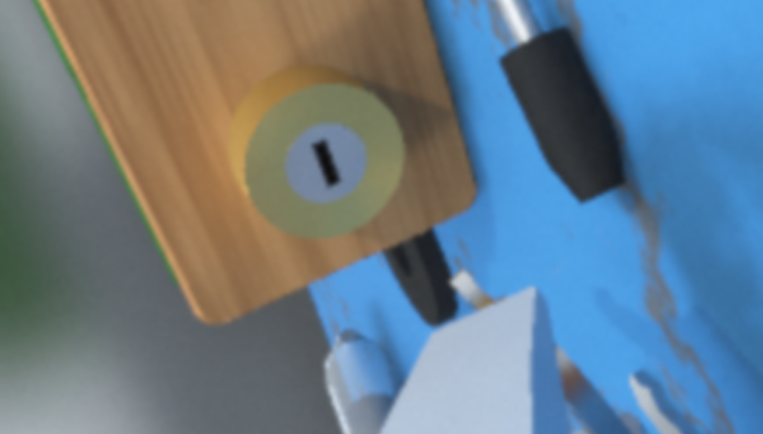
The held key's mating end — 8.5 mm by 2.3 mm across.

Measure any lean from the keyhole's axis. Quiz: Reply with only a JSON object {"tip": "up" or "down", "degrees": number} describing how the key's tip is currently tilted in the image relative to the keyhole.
{"tip": "down", "degrees": 6}
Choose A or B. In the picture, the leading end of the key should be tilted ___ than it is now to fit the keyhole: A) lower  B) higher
B
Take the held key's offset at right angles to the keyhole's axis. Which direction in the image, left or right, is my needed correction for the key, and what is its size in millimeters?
Left, 6.2 mm
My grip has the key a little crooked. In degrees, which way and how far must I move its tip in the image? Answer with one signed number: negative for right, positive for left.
2°
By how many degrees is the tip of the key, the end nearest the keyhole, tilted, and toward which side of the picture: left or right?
2° to the right
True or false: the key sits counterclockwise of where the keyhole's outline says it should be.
True.
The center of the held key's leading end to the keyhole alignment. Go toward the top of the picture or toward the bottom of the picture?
up
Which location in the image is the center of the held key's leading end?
[459, 281]
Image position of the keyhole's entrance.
[326, 163]
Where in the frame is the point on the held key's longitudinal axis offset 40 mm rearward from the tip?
[587, 406]
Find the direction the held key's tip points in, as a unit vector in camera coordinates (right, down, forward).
[-0.42, -0.35, 0.84]
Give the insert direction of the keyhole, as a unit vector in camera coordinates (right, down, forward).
[-0.45, -0.43, 0.78]
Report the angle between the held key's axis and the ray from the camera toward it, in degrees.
31°
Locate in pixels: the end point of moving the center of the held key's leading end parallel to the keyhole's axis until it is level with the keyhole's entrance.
[362, 176]
